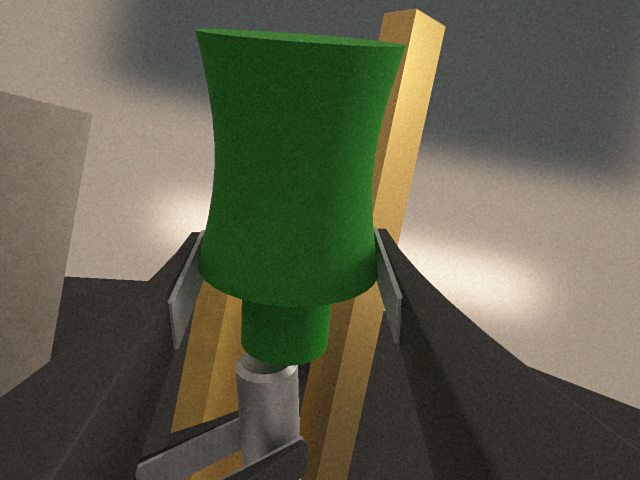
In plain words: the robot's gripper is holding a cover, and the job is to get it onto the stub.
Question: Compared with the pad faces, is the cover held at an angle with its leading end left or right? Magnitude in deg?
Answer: Left, 5 deg
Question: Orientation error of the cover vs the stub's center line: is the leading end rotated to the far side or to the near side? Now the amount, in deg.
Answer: Far side, 1 deg
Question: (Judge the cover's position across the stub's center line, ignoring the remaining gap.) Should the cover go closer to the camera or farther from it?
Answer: Closer
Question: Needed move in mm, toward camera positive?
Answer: 2 mm
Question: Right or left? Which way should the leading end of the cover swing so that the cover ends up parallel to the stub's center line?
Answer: Right
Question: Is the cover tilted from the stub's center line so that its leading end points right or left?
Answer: Left
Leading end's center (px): [284, 341]
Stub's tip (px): [266, 359]
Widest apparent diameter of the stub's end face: 51 px
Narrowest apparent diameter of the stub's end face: 28 px
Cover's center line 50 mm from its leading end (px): [294, 158]
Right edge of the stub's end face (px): [291, 357]
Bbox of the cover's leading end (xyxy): [240, 319, 327, 366]
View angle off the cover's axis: 58 deg
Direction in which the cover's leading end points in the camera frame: [-0.07, 0.93, 0.37]
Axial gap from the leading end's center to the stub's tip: 4 mm
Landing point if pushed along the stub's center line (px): [284, 354]
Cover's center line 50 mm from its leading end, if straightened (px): [277, 157]
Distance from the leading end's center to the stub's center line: 5 mm
